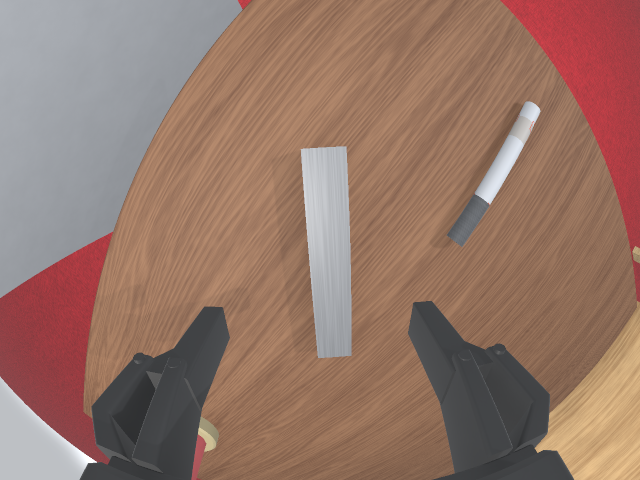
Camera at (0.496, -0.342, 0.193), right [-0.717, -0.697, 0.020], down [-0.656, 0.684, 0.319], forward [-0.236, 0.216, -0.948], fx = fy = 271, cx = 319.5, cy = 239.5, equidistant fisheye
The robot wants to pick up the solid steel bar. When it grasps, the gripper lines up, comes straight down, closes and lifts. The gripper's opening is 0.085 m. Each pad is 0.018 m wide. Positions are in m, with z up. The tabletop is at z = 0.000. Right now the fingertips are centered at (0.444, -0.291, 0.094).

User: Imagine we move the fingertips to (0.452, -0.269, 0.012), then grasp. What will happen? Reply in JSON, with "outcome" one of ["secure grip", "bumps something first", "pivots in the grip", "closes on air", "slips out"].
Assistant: {"outcome": "bumps something first"}

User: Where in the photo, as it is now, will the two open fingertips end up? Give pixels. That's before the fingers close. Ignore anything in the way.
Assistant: (233, 268) and (346, 266)
